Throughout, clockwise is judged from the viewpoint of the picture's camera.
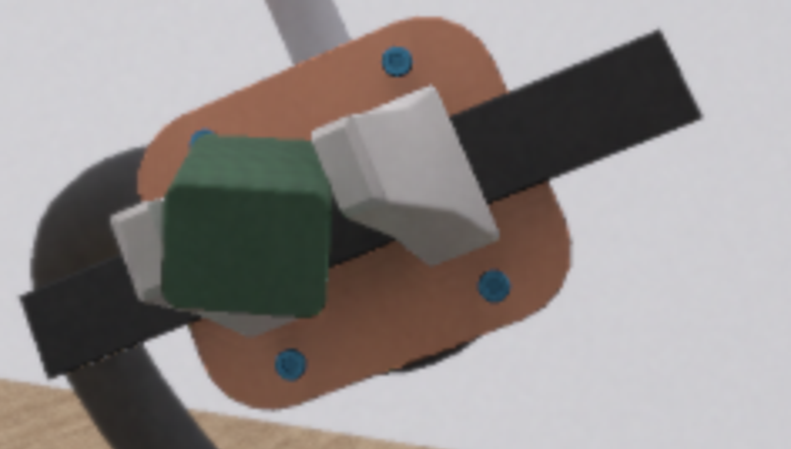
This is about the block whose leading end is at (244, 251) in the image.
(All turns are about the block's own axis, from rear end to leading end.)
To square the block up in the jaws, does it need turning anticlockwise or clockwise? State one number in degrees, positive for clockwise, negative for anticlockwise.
-27
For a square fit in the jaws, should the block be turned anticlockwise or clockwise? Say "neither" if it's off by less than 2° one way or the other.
anticlockwise
